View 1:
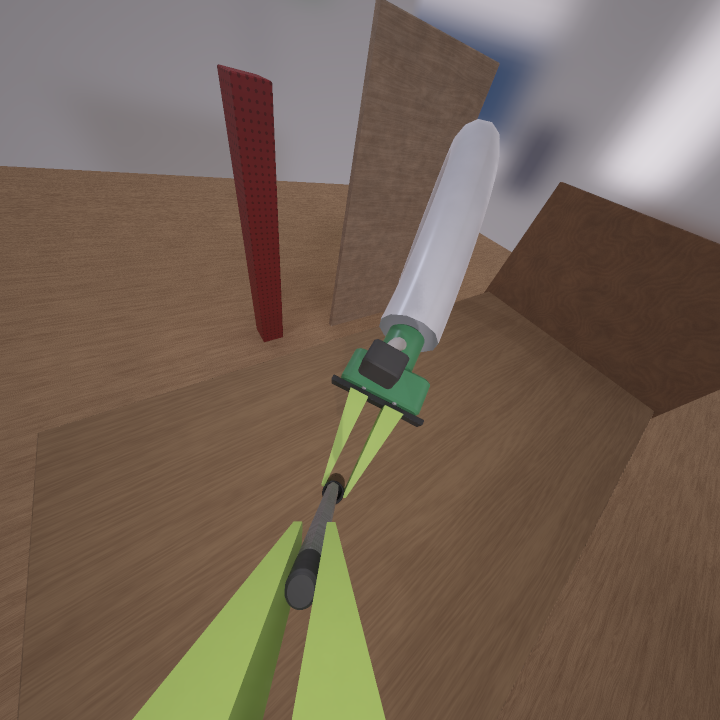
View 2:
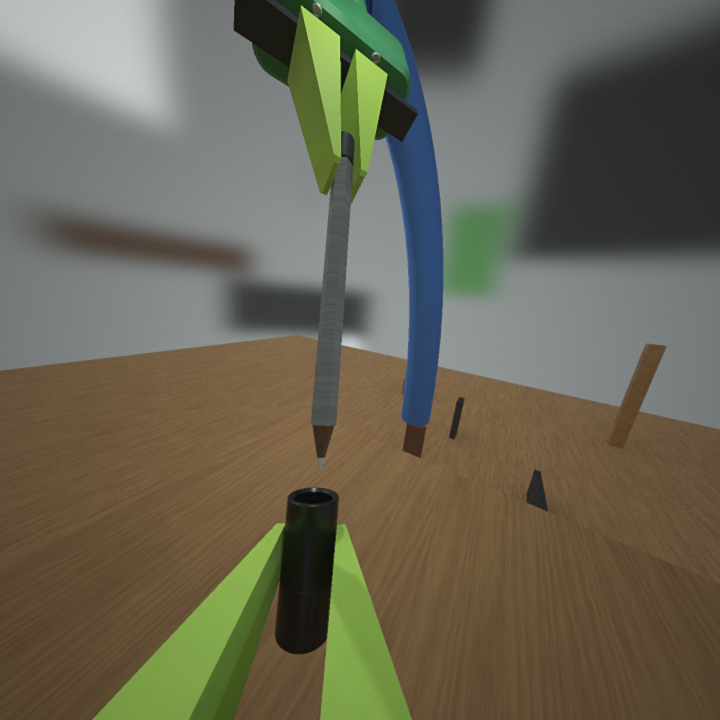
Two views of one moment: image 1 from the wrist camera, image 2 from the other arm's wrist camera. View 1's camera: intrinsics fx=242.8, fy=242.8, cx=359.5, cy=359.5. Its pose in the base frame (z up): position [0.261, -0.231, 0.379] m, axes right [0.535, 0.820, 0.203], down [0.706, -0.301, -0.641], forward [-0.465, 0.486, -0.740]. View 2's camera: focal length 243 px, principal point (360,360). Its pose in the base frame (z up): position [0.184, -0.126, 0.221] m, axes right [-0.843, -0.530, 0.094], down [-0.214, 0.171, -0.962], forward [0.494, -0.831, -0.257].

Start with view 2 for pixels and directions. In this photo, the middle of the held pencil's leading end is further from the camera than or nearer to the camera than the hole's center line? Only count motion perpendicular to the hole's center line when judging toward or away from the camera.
Nearer

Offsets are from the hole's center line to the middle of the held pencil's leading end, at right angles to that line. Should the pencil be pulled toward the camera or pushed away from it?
pushed
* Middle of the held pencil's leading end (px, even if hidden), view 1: (334,484)
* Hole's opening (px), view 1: (332,492)
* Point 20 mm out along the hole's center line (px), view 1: (331,498)
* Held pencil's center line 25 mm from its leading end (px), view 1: (332,491)
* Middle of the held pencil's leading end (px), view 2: (320,468)
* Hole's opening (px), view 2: (313,495)
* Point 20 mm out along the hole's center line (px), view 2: (318,438)
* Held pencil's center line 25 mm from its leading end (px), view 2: (325,395)
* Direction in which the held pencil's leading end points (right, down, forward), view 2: [-0.05, 0.98, -0.19]
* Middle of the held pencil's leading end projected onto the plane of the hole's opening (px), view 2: (317,504)
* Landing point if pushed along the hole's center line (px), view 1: (335,481)
